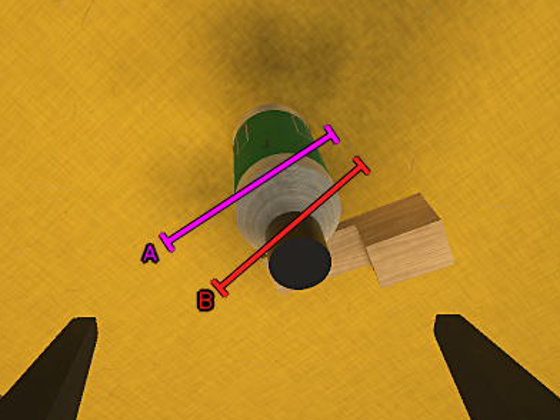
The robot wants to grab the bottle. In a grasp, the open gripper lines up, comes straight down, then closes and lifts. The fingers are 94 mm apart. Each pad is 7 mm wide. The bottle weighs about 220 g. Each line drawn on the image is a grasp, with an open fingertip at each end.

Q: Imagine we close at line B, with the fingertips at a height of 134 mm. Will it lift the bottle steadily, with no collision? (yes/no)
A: yes
